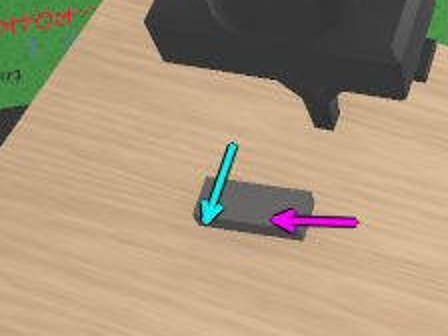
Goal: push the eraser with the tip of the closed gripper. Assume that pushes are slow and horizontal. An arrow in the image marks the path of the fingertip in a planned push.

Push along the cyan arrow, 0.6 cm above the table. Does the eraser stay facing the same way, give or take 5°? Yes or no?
No
